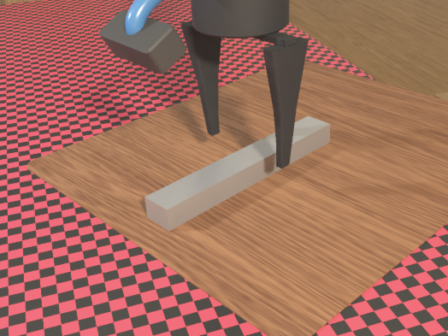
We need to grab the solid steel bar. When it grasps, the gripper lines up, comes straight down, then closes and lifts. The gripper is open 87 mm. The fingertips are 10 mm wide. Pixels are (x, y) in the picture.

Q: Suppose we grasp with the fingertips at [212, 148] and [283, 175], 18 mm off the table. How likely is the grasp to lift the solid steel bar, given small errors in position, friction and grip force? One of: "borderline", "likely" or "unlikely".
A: borderline
